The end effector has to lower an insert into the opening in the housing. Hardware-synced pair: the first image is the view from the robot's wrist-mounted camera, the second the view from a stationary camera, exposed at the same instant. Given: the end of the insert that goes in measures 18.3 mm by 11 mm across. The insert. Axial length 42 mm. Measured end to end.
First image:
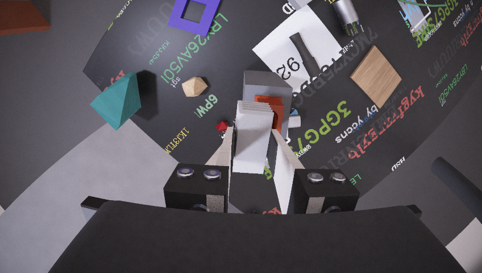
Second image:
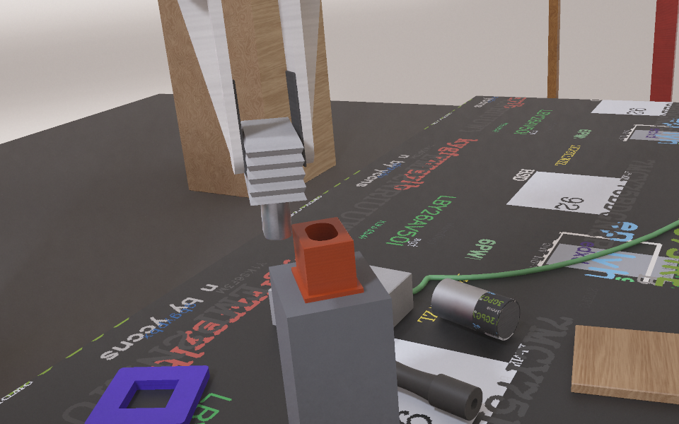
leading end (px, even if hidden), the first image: (247, 121)
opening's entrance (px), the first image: (270, 121)
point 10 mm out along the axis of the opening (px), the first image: (271, 126)
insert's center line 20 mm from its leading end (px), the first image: (249, 131)
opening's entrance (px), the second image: (321, 231)
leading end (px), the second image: (277, 232)
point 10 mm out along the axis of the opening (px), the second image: (319, 208)
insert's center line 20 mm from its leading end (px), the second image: (273, 184)
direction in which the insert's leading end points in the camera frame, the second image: [0.04, 0.94, 0.35]
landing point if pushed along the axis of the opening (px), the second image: (278, 238)
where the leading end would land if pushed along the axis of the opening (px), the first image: (247, 120)
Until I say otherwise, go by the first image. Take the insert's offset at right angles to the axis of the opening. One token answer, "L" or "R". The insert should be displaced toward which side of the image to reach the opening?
R
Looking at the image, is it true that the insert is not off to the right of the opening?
Yes
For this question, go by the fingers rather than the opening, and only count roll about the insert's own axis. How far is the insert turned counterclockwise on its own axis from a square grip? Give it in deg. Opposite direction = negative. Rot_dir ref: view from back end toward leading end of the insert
-3
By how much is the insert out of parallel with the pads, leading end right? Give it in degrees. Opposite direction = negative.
-2
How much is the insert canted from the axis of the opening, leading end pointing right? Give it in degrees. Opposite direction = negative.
-2
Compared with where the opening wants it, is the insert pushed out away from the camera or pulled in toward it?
Pulled in
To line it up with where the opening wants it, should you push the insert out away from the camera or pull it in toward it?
Push out
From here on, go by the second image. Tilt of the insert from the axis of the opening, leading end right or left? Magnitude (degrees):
2° left
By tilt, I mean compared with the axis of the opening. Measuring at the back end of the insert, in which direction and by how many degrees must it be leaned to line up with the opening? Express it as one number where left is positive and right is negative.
+2°
